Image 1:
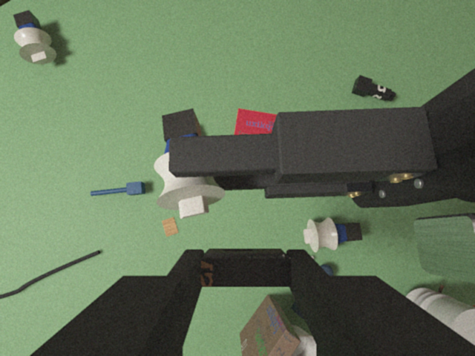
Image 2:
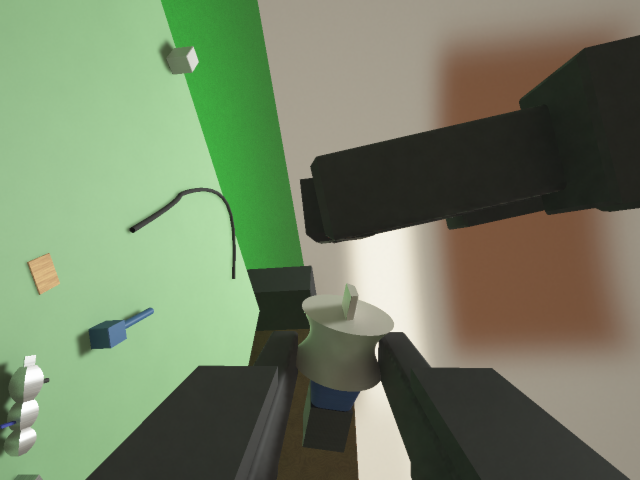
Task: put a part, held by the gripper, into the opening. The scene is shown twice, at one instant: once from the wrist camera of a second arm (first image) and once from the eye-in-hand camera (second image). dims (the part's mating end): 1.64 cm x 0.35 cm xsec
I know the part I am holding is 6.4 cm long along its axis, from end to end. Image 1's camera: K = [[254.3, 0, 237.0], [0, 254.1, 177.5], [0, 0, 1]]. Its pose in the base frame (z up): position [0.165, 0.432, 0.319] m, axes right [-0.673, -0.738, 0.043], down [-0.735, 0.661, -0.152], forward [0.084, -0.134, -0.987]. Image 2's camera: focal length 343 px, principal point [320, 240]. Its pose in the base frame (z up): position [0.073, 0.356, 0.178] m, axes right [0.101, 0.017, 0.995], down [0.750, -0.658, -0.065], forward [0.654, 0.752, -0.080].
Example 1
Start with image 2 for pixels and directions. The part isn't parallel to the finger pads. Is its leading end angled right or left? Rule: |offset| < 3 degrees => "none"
Right
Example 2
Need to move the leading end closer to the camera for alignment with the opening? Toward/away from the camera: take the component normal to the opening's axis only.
Yes
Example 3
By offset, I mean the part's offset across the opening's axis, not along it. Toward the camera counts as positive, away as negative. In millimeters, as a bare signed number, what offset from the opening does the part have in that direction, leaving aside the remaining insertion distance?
-24.1
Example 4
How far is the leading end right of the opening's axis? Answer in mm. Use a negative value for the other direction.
3.4
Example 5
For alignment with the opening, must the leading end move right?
No
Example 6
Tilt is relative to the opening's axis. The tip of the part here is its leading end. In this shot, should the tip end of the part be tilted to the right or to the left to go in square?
It should be tilted to the left.
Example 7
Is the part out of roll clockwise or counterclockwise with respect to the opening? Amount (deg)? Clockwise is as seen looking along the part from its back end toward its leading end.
Clockwise, 5 degrees
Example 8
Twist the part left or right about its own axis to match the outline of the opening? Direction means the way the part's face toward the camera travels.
Left
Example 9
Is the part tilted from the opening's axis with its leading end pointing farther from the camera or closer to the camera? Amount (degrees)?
Closer, 11 degrees
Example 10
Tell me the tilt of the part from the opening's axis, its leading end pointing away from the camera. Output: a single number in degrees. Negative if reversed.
-11
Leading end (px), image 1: [194, 215]
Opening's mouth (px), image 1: [238, 250]
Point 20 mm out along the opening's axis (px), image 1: [238, 213]
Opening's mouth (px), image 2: [337, 241]
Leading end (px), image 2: [352, 289]
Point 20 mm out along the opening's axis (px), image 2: [344, 302]
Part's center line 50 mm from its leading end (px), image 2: [328, 402]
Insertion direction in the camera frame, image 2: [-0.11, -0.99, 0.03]
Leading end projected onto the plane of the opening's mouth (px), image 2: [347, 241]
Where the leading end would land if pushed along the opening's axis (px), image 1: [193, 251]
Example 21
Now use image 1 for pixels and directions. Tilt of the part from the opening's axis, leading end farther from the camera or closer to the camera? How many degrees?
Closer, 19 degrees
